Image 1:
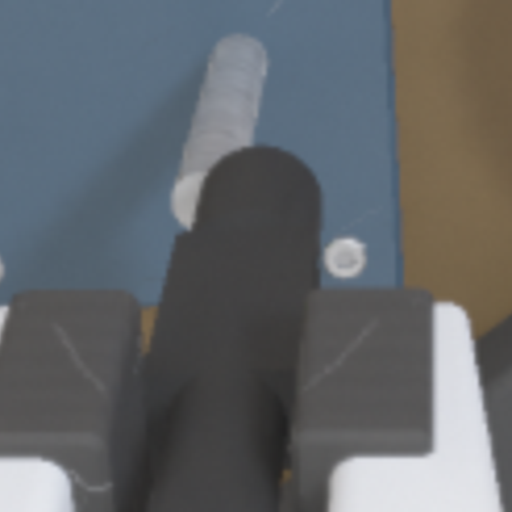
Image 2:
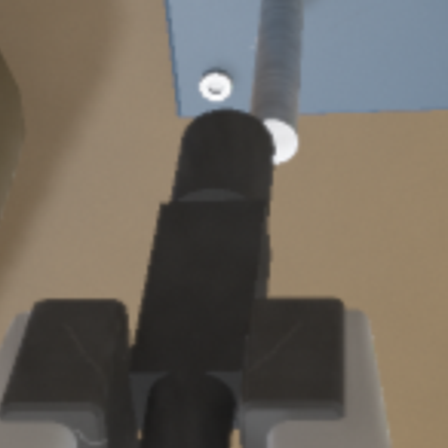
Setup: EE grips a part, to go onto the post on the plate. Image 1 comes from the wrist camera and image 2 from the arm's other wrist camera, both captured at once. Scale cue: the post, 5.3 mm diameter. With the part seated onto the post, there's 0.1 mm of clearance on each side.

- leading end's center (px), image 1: (261, 203)
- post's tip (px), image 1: (205, 202)
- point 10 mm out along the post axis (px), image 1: (191, 259)
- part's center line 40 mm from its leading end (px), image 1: (223, 445)
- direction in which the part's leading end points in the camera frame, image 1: [-0.01, -0.32, 0.95]
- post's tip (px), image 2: (271, 141)
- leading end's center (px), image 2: (228, 145)
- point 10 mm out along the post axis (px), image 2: (267, 196)
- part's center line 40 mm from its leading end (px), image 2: (188, 426)
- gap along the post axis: 0.4 mm
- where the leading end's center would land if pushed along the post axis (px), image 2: (228, 143)
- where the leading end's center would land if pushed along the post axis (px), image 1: (261, 200)
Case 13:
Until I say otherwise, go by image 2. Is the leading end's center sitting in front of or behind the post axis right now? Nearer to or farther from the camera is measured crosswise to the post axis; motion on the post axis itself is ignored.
behind
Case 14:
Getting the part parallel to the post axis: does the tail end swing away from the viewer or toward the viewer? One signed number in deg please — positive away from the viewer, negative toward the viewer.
-4
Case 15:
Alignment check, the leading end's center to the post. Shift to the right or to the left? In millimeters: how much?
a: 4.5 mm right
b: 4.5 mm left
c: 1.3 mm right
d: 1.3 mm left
a
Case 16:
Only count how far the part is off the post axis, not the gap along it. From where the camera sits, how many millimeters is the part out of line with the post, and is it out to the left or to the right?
4.5 mm, to the left
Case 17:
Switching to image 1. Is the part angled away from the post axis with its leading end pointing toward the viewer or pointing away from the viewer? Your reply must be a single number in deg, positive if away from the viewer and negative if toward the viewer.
+4
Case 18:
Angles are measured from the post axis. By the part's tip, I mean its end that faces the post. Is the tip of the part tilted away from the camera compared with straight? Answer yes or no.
yes
